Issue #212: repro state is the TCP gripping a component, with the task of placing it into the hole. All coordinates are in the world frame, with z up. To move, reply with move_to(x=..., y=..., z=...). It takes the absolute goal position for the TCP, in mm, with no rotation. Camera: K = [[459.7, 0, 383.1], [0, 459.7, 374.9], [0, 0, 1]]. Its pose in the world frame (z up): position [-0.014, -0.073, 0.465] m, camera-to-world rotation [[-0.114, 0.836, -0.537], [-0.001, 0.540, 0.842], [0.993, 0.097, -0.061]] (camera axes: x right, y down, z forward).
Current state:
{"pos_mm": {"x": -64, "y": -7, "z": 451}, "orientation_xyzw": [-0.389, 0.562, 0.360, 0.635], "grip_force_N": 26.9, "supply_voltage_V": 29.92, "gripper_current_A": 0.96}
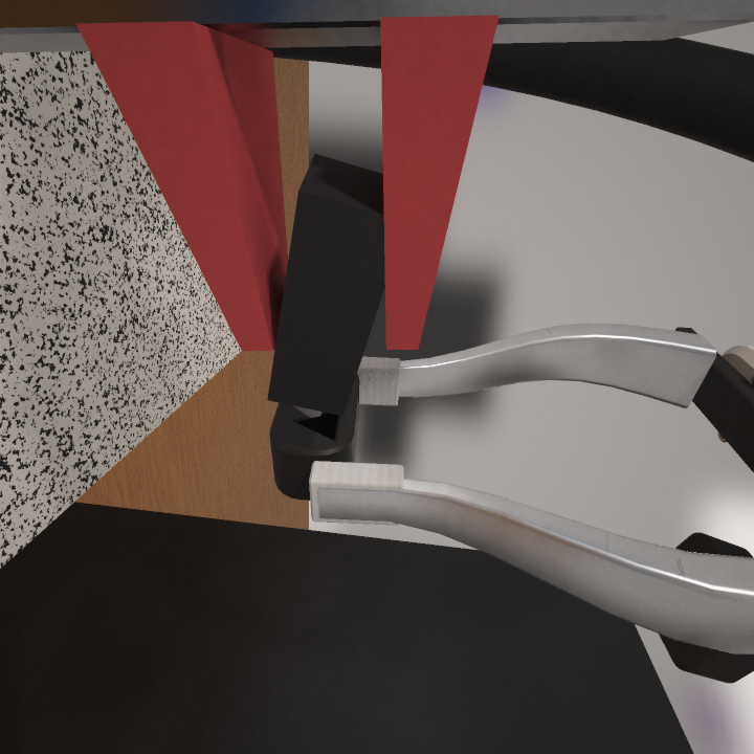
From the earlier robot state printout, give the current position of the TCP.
{"x": -64, "y": -7, "z": 451}
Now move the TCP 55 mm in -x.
move_to(x=-119, y=-7, z=451)
